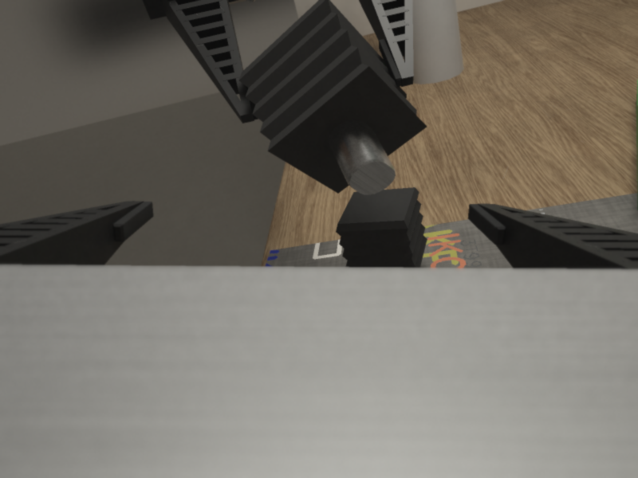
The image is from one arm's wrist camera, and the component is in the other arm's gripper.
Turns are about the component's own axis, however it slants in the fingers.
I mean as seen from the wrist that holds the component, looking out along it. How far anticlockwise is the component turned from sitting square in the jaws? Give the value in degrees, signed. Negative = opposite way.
-31.3
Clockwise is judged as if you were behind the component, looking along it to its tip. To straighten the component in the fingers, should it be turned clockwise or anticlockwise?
anticlockwise
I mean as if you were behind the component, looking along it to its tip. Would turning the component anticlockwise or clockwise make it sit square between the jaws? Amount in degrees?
31.3° anticlockwise
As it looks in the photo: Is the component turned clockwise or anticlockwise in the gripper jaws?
anticlockwise
